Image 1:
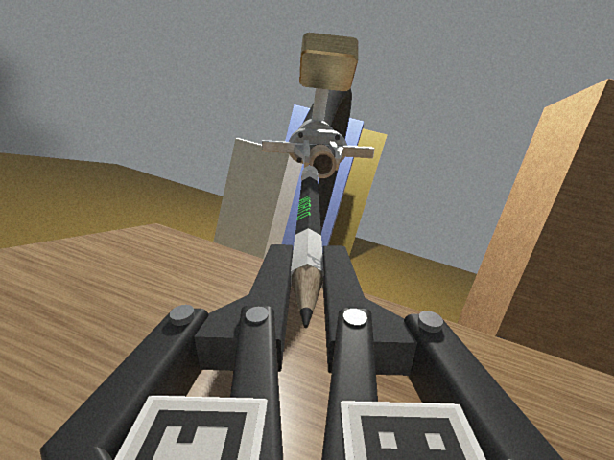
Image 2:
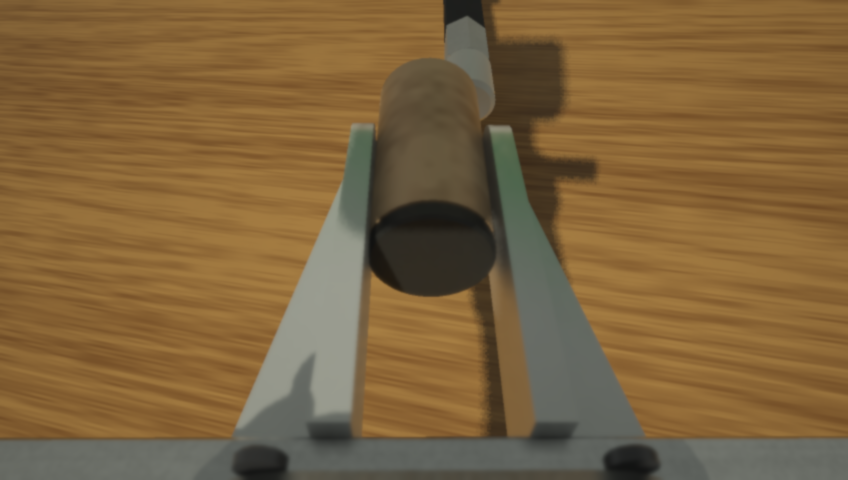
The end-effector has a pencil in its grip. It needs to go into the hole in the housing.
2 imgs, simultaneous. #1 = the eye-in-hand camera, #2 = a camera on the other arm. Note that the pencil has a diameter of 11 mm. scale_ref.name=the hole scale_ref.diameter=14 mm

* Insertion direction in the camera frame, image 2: [0.01, 0.75, -0.66]
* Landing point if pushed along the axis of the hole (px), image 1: [309, 171]
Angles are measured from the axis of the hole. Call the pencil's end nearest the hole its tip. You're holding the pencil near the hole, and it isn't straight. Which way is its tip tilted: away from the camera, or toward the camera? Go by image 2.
toward
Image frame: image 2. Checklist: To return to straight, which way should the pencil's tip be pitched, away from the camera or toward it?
The tip should be pitched 2° away from the camera.
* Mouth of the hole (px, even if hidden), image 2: [428, 101]
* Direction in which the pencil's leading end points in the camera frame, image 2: [-0.01, 0.73, -0.68]
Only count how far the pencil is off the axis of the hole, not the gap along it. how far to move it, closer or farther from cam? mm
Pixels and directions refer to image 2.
closer, 6.2 mm
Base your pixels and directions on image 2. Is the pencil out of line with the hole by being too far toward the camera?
No
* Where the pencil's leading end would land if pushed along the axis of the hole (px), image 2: [471, 124]
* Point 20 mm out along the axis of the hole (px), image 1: [324, 170]
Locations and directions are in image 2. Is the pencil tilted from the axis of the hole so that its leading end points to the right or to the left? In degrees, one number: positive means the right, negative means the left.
-1
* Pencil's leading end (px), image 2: [469, 104]
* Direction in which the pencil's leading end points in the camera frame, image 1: [0.01, -0.42, 0.91]
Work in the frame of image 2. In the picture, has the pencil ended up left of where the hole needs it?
No
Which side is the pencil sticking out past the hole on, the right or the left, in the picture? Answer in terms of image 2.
right
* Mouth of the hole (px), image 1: [322, 164]
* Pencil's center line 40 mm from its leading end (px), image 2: [462, 18]
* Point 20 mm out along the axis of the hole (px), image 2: [427, 49]
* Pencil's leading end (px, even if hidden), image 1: [309, 173]
